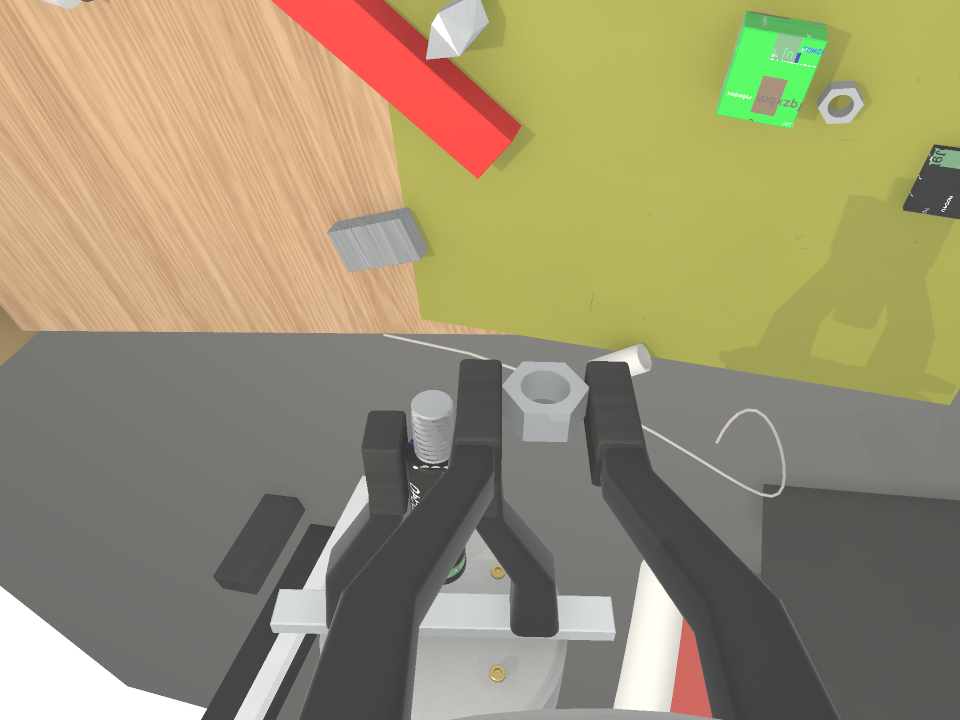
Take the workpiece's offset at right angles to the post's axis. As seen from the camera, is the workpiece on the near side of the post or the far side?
near
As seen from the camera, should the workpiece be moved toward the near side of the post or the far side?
far
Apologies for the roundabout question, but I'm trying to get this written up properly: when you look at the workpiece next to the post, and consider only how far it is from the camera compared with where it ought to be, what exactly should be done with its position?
Move it farther from the camera
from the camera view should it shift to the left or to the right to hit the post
to the left
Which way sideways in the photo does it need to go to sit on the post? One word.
left
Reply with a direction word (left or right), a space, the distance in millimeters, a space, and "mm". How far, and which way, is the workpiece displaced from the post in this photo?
right 24.8 mm
